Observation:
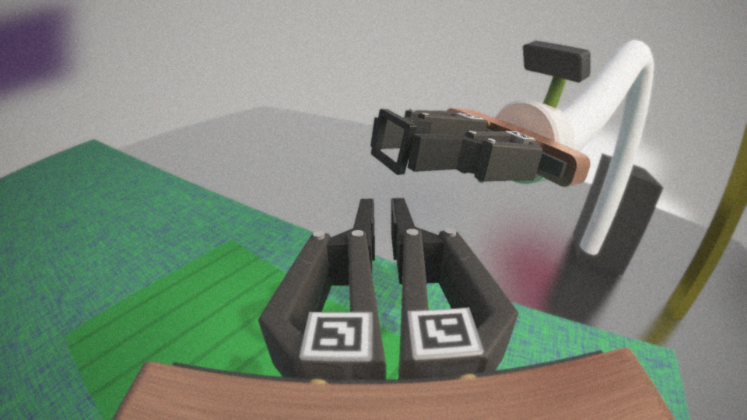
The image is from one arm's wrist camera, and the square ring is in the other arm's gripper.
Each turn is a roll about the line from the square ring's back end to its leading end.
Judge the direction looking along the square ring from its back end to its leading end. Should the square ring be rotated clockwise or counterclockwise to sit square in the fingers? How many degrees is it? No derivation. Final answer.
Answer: 5° clockwise
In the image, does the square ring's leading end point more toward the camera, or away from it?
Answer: Toward
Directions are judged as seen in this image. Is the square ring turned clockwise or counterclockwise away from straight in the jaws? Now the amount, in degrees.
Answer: 5° clockwise
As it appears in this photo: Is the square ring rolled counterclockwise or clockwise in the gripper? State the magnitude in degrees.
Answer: 5° clockwise
